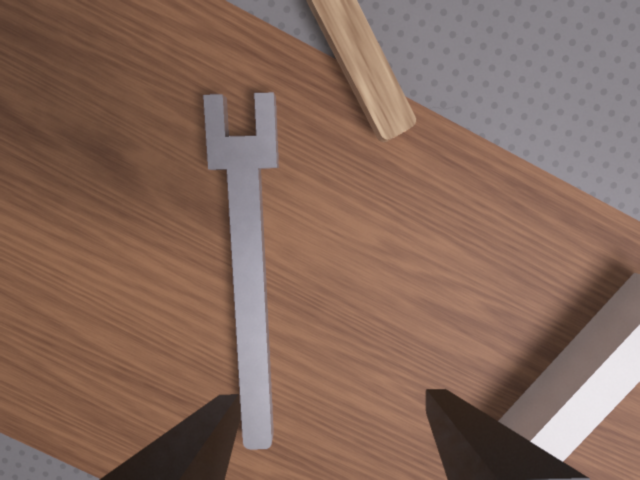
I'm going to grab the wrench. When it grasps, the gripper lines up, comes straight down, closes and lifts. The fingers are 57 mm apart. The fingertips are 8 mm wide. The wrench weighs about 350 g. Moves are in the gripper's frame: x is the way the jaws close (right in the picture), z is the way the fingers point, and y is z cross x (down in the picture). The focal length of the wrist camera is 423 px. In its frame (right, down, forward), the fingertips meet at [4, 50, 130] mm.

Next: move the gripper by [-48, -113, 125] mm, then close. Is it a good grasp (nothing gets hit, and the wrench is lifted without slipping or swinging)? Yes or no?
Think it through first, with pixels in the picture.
Open fingertips: [187, 106] and [287, 102]
Their height above the table: 7 mm
Way in: clear.
The fingers overlap it by 4 mm from their tips.
Width at the pads: 38 mm
Once gripped, the pads press on it head-on.
Weight: about 350 g
Center of mass: [249, 263], 92 mm horizontally from the middle of where it's gripped
That's more twist than the pads can resist.
Answer: No

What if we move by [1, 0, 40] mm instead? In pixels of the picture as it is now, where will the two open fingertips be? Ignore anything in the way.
[262, 353] and [404, 349]

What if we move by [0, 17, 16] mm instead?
[252, 427] and [414, 423]
